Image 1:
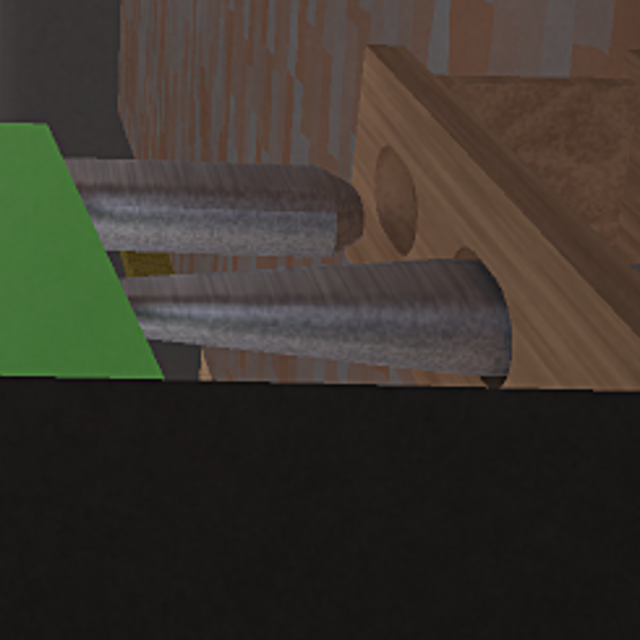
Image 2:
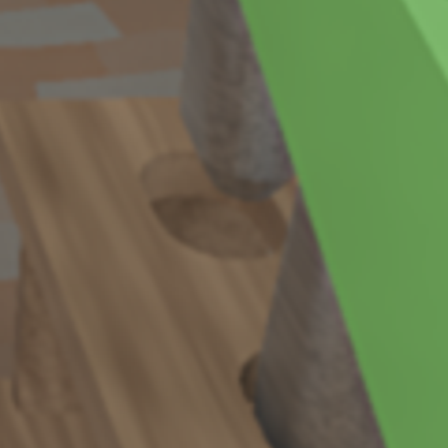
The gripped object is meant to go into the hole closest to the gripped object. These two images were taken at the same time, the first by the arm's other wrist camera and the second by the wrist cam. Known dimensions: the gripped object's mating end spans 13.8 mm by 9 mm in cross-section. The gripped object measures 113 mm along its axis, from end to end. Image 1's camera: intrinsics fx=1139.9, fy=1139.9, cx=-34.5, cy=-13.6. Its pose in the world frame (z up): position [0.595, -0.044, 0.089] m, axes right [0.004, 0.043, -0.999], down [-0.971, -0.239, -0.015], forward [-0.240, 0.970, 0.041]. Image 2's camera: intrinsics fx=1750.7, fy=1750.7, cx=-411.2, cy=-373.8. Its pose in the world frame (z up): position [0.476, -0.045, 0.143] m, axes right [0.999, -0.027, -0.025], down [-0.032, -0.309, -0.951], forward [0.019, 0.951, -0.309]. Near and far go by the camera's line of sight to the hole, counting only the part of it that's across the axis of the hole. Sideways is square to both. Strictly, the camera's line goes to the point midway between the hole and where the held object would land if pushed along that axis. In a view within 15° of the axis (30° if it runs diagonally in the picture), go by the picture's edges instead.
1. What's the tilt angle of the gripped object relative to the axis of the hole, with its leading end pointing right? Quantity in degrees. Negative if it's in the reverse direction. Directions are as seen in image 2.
0
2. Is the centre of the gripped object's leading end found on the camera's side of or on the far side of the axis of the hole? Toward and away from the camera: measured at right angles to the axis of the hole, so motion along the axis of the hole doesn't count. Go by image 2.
camera's side
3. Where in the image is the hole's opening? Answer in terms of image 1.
(394, 199)
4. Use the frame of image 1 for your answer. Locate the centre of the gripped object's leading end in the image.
(354, 211)
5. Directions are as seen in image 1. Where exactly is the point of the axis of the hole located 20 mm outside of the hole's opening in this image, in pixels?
(234, 195)
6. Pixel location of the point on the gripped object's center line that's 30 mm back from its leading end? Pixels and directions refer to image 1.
(108, 203)
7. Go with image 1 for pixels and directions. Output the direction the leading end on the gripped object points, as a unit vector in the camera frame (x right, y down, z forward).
[1.00, 0.02, -0.04]
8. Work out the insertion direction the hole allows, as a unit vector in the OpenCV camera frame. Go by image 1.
[1.00, 0.01, -0.04]
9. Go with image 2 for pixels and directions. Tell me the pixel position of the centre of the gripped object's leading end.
(236, 172)
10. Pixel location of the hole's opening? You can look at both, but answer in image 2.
(212, 202)
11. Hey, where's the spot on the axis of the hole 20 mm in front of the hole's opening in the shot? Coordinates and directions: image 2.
(231, 12)
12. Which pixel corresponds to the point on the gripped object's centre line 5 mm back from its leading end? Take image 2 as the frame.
(242, 124)
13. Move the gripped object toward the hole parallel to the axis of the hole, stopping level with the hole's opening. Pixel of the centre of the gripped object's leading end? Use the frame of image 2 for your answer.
(230, 231)
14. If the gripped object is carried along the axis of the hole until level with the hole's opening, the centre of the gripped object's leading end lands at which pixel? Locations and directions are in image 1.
(405, 212)
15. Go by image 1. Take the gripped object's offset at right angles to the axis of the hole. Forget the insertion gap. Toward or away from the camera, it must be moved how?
Away from the camera
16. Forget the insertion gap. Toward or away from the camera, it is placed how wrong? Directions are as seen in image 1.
Too much toward the camera
